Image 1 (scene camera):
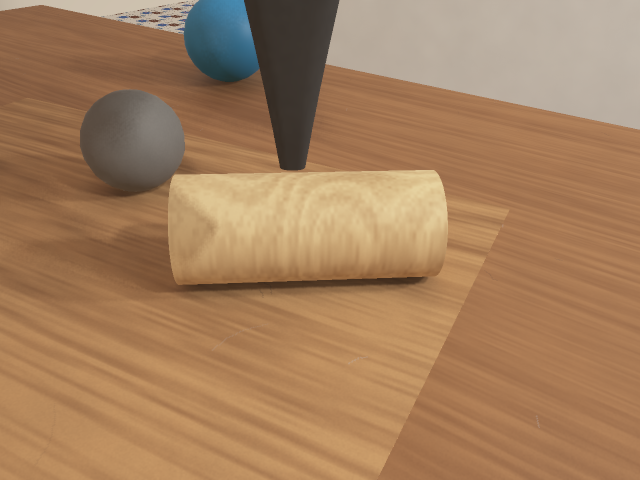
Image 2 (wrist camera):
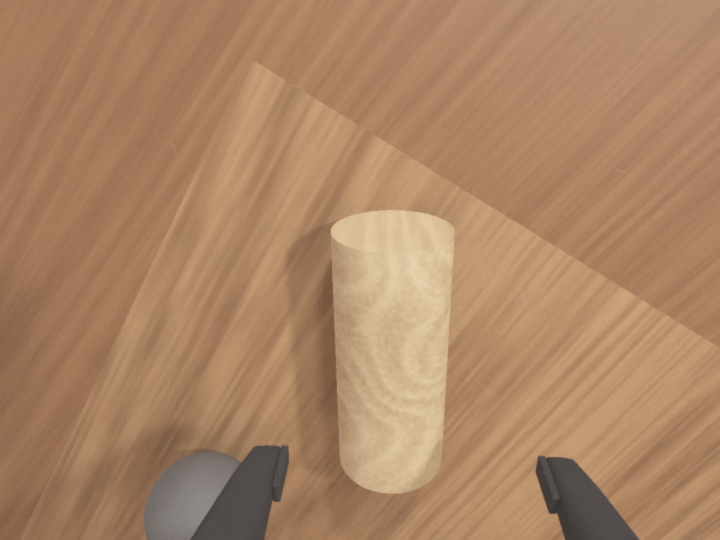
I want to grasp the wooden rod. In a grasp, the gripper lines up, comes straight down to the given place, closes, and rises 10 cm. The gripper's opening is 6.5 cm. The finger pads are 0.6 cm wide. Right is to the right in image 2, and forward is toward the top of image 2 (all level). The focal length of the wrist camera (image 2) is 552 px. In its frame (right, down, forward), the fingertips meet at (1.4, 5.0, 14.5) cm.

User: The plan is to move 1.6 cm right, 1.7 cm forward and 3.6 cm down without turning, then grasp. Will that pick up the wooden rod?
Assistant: No.
